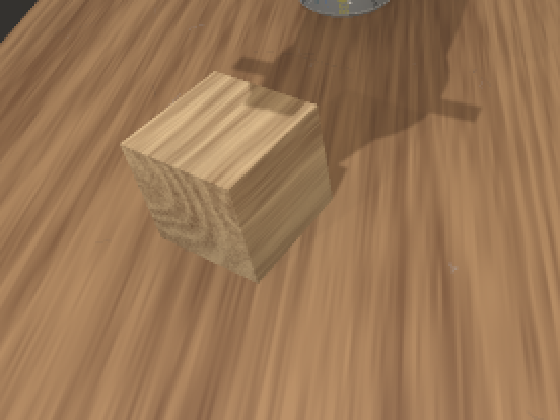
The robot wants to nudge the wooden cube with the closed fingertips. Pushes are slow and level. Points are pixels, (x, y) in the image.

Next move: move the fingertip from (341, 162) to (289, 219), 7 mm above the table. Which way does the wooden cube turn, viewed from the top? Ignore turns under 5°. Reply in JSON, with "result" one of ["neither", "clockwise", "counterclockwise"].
{"result": "clockwise"}
